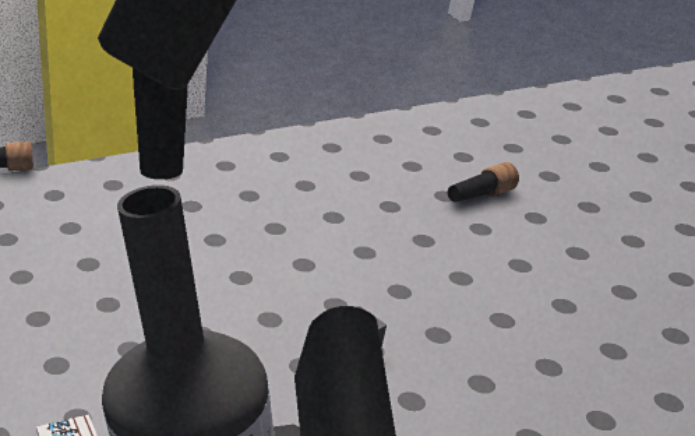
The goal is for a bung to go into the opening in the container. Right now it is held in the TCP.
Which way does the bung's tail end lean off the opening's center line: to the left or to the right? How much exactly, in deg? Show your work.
Leading end at (161, 171)
10 mm back along its center line: (161, 130)
If it were straight, that would be at (154, 132)
The difference has a component of 6.6 px to the right
At about 4.37 px/mm, that's 6.6 / 4.37 = 1.5 mm
Its tail end leans asin(1.5 / 10) = 9° that way, so its leading end points to the left
Final answer: Right, 9 degrees
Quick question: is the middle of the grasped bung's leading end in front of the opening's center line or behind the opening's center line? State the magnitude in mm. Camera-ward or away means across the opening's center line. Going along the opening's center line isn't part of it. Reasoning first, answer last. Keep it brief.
Leading end at (161, 171), opening at (148, 201)
Gap along the axis ≈ 8.0 mm
Pushed straight in, it lands at (166, 200)
Its miss has a component of 3.2 px toward the viewer
Scale that way ≈ 1.99 px/mm
Offset = 3.2 / 1.99 = 1.6 mm
Final answer: In front, 1.6 mm
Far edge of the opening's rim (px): (146, 188)
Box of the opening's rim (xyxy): [122, 187, 175, 214]
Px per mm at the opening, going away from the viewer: 2.0
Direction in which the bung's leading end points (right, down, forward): [0.03, 0.84, 0.54]
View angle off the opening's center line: 62 degrees
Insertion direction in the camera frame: [0.17, 0.79, 0.59]
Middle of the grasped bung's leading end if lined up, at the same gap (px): (143, 171)
